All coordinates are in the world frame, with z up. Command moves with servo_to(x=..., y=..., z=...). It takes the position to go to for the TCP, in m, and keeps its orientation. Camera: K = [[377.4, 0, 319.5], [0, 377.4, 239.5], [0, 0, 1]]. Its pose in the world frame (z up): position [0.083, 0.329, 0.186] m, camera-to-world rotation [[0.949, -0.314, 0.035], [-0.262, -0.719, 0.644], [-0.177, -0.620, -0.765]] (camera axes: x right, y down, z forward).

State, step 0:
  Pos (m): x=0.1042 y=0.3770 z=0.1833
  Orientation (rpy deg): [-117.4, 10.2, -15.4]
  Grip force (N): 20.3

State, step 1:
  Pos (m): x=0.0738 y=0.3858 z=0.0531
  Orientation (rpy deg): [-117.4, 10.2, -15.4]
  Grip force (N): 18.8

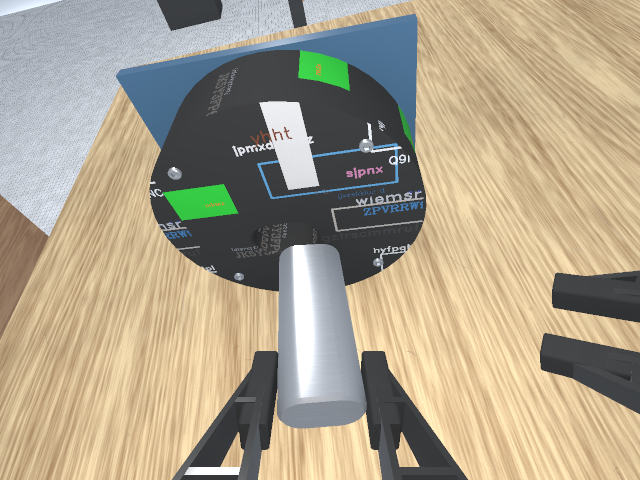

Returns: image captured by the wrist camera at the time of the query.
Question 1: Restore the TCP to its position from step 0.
servo_to(x=0.1042, y=0.3770, z=0.1833)
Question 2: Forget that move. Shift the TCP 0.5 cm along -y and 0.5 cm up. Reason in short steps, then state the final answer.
Now at x=0.0738 y=0.3858 z=0.0531
Move by x=0.0000 y=-0.0050 z=0.0050
x: 0.0738 + 0.0000 = 0.0738
y: 0.3858 - 0.0050 = 0.3808
z: 0.0531 + 0.0050 = 0.0581
Answer: servo_to(x=0.0738, y=0.3808, z=0.0581)
